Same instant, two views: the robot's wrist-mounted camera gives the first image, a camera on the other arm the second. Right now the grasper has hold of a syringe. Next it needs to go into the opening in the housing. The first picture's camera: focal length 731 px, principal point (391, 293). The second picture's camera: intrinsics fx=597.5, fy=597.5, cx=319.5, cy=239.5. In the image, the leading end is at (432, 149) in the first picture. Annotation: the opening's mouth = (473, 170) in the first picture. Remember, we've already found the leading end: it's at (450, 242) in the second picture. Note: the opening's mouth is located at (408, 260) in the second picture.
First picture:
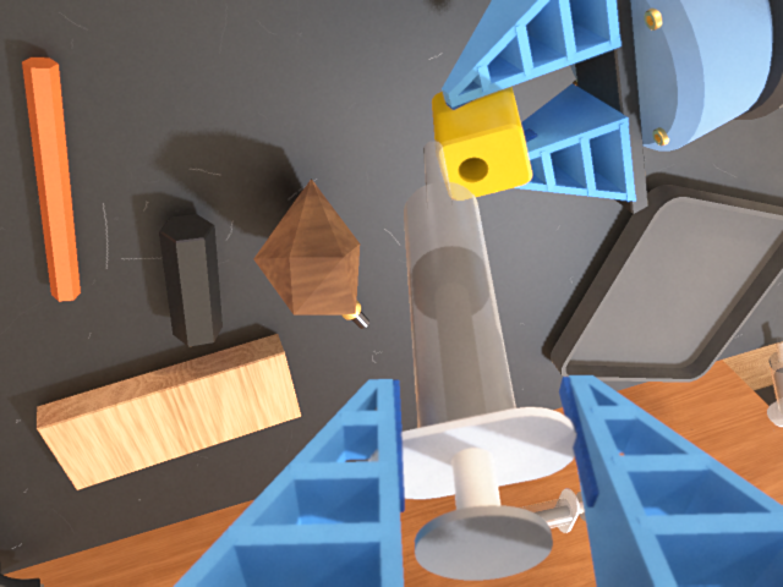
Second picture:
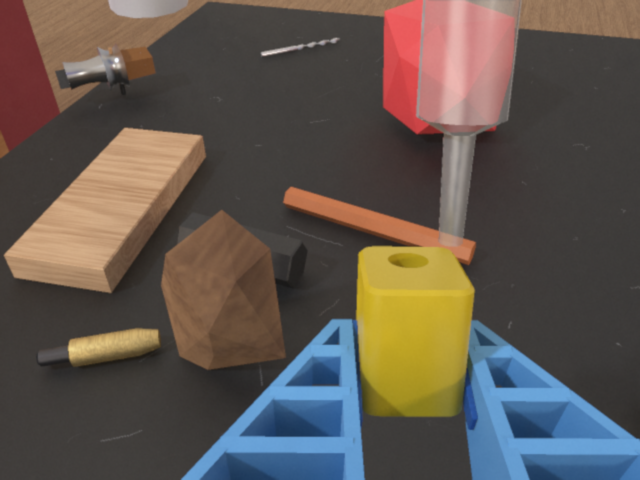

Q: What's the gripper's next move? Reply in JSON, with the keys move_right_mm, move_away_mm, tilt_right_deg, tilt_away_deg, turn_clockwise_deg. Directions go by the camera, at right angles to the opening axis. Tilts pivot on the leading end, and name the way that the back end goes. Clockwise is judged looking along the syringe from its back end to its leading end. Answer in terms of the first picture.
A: {"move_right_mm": 9.3, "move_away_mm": 8.2, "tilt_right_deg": -1, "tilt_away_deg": 0, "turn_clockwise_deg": 0}
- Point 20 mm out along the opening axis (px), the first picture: (480, 220)
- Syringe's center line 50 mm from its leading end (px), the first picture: (451, 291)
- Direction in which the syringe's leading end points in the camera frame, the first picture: [-0.03, -0.70, 0.71]
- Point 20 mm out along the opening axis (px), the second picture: (414, 155)
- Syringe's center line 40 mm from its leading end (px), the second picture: (468, 30)
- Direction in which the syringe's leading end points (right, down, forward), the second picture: [0.00, 0.93, 0.37]
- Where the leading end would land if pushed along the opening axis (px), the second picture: (450, 245)
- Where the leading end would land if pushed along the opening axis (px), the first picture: (432, 147)
